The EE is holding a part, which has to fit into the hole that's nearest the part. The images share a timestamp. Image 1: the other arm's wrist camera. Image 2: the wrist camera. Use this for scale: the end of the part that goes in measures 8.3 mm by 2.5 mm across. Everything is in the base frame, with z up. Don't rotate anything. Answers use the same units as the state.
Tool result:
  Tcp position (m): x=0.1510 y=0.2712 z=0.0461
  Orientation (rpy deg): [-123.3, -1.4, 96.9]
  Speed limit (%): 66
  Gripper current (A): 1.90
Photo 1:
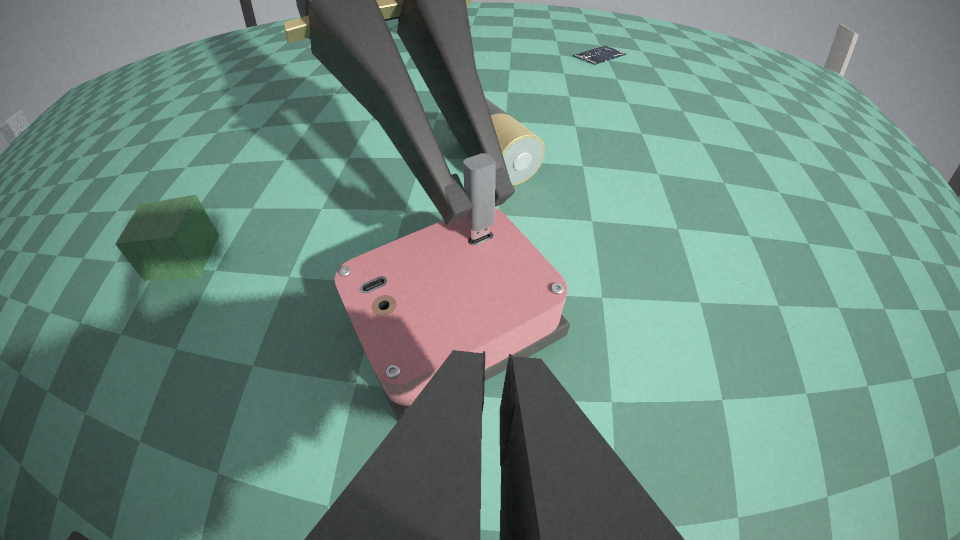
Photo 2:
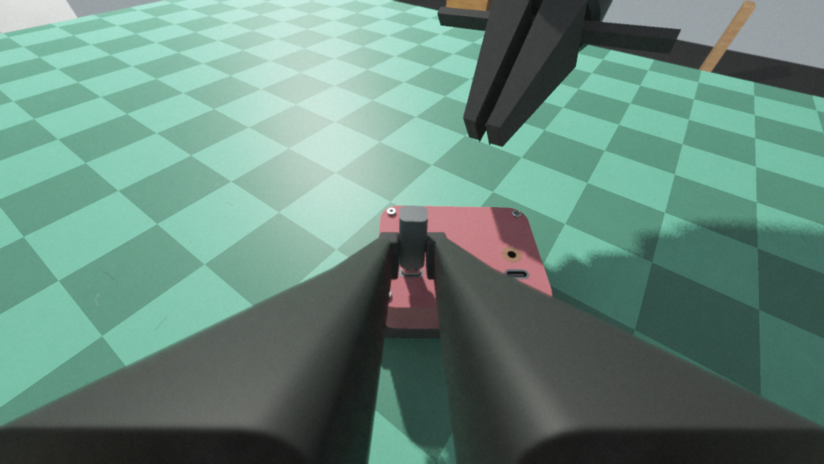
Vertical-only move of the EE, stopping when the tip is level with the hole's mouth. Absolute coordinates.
x=0.1510 y=0.2712 z=0.0448
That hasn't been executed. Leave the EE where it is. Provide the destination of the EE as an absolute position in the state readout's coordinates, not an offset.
x=0.1510 y=0.2712 z=0.0461
